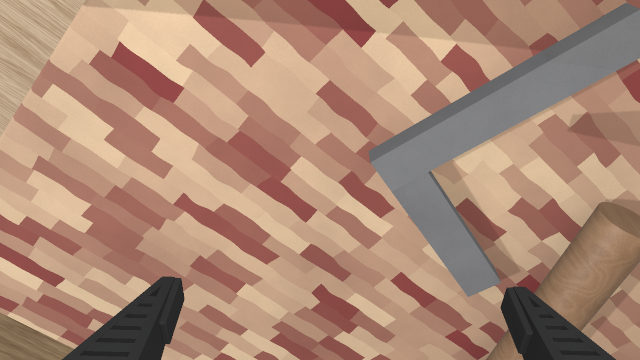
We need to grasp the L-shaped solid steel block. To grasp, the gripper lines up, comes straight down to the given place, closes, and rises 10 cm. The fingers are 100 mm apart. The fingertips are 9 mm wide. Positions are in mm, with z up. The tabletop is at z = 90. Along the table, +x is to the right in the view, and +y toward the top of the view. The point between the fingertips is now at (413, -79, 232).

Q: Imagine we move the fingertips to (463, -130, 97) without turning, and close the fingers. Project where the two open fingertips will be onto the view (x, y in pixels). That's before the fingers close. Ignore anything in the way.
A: (333, 187) and (501, 192)

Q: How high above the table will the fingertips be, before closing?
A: 7 mm

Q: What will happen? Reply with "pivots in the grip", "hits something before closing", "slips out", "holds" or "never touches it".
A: pivots in the grip

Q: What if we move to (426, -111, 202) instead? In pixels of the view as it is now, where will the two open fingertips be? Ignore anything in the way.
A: (246, 290) and (496, 297)

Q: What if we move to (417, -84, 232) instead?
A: (197, 299) and (511, 308)
